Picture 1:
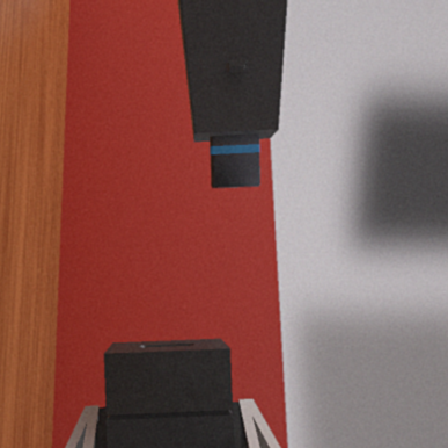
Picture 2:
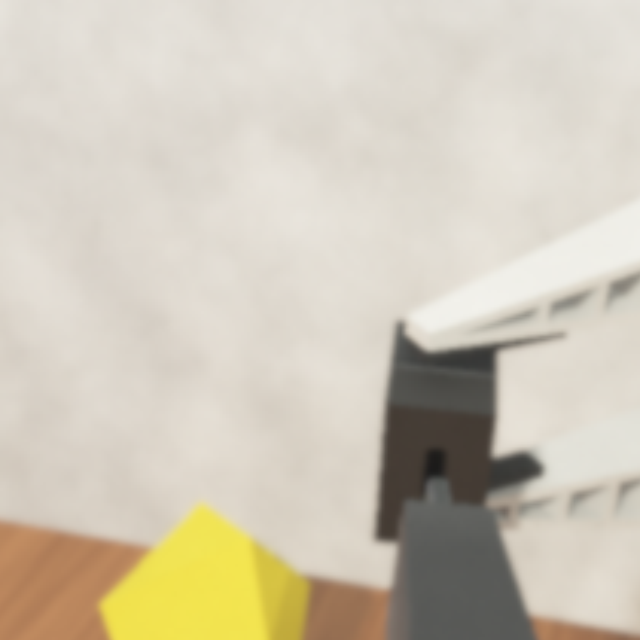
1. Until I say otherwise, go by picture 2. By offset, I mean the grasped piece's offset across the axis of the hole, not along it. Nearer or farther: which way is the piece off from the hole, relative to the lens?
Nearer
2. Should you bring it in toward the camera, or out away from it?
Out away from it
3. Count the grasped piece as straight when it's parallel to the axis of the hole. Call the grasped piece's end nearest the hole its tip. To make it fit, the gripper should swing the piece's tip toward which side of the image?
Right
